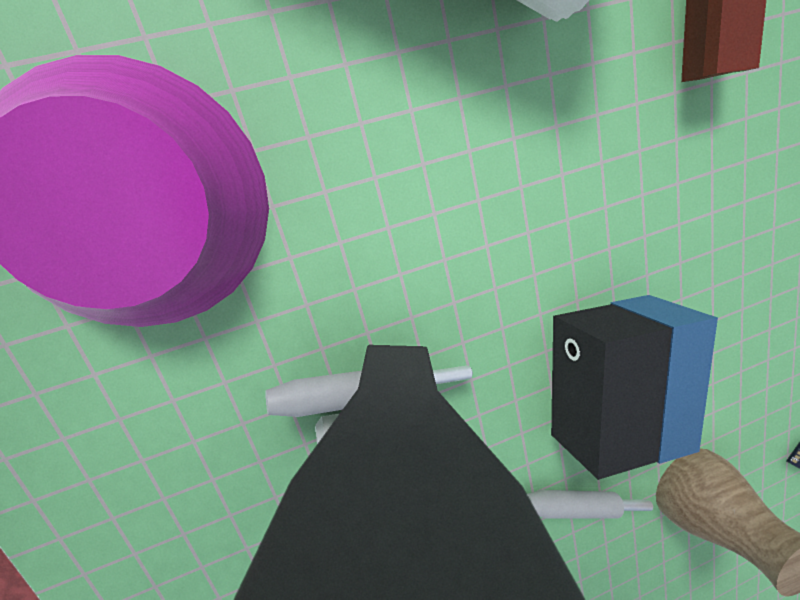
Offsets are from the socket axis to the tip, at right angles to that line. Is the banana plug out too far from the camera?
Yes
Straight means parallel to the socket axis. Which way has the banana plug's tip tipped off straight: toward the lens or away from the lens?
Away from the lens, by 10°.
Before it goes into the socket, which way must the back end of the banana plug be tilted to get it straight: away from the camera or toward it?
The back end must be tilted 10° away from the camera.
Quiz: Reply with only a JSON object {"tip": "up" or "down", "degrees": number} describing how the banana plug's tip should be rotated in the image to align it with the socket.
{"tip": "up", "degrees": 3}
